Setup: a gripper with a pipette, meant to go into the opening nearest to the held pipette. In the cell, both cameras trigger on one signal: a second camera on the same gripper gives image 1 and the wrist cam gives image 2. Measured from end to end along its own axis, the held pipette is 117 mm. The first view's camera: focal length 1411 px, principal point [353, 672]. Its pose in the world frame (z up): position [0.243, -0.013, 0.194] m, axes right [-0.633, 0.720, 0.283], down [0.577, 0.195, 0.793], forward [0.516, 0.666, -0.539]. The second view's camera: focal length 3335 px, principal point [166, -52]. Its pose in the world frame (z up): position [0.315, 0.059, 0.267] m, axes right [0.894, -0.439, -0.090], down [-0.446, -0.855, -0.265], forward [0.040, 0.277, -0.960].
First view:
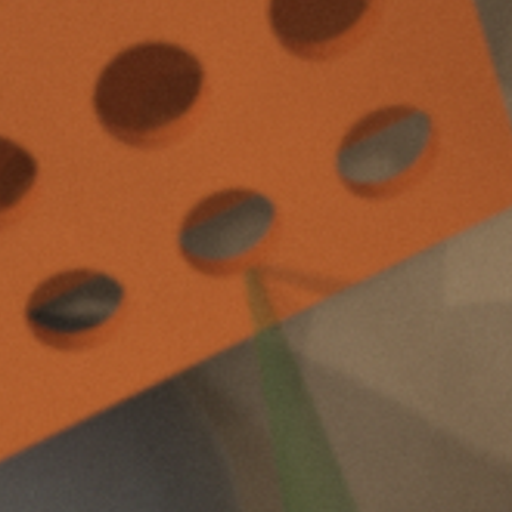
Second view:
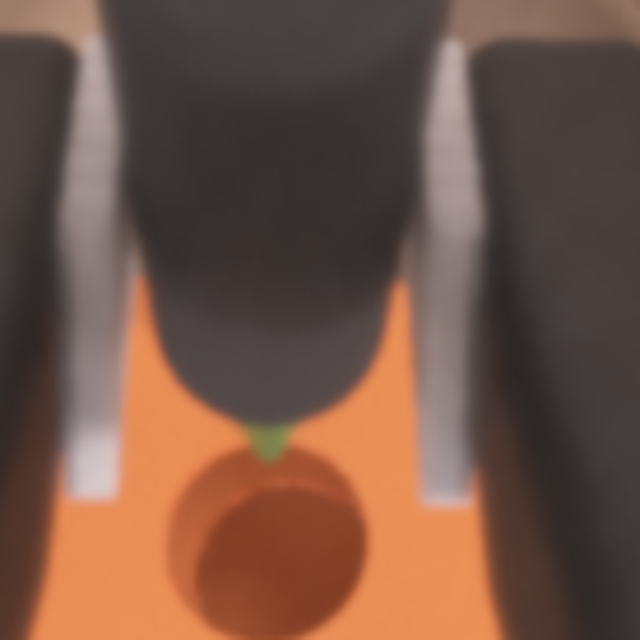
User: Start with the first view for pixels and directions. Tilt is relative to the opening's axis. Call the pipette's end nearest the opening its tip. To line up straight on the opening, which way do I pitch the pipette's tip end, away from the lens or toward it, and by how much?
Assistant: Away from the lens, 2°
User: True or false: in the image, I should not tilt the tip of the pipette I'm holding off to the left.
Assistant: False
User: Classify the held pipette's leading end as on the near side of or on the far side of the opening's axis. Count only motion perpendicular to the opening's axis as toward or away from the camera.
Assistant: Far side
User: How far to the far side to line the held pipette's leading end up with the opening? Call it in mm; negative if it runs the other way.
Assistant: -5.7
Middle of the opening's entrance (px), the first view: [230, 233]
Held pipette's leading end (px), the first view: [250, 272]
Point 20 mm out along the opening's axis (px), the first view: [270, 339]
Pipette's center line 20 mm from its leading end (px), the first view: [283, 385]
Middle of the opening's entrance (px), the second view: [265, 539]
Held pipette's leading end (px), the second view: [268, 447]
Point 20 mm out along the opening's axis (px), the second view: [244, 507]
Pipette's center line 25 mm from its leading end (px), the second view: [269, 382]
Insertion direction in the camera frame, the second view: [0.09, 0.26, 0.96]
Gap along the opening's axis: 1.5 mm
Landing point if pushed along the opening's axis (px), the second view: [269, 449]
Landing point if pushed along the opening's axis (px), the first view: [247, 265]
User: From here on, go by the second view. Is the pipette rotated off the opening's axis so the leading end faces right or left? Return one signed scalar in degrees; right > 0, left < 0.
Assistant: -4
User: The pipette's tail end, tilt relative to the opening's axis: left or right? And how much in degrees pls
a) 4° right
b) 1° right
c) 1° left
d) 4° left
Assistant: a
